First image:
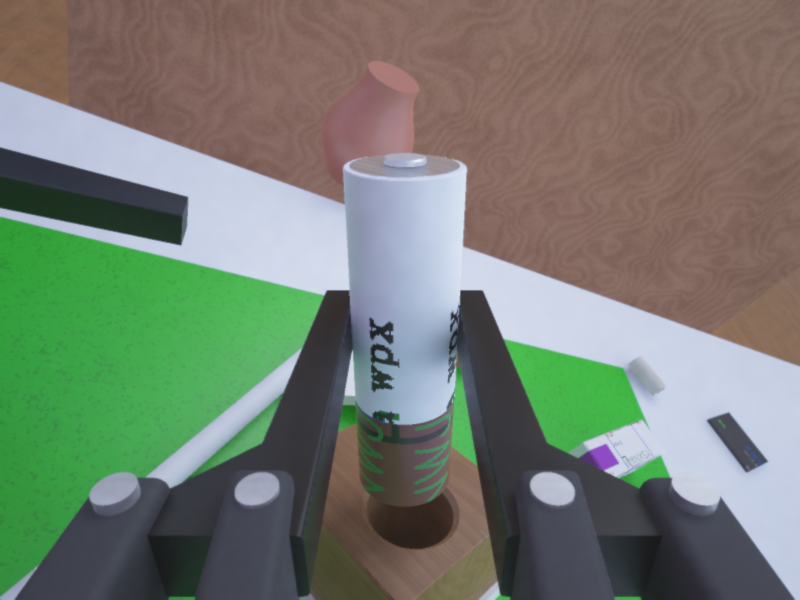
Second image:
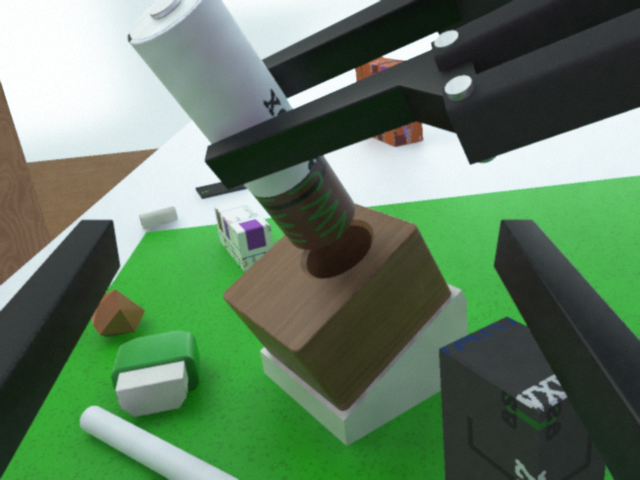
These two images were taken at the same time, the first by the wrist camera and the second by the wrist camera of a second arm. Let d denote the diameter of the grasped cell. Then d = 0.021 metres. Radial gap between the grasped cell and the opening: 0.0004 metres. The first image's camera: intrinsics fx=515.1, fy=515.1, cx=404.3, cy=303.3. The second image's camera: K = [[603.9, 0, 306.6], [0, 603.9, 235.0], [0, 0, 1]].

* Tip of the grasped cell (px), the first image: x=404, y=471
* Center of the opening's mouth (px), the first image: x=410, y=507
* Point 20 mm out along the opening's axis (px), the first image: x=422, y=444
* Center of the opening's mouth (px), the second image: x=336, y=248
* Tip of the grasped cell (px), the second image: x=321, y=220
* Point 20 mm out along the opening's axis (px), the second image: x=304, y=199
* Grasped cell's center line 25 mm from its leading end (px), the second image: x=276, y=159
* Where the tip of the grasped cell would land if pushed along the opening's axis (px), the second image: x=342, y=253
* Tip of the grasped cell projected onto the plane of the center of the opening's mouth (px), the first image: x=397, y=512
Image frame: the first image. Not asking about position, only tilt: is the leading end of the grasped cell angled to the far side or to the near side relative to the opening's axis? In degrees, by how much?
1.3 degrees to the far side
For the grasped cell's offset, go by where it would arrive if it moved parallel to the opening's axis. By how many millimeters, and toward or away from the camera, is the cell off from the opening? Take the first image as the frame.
2.6 mm toward the camera.
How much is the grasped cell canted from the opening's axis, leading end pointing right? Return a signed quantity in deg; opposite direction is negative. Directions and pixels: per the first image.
+7.3
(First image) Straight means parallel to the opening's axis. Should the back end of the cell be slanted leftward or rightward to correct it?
It should be slanted rightward.
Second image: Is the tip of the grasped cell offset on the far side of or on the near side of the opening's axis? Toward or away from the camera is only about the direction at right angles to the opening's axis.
Near side
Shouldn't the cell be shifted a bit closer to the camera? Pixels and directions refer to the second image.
No
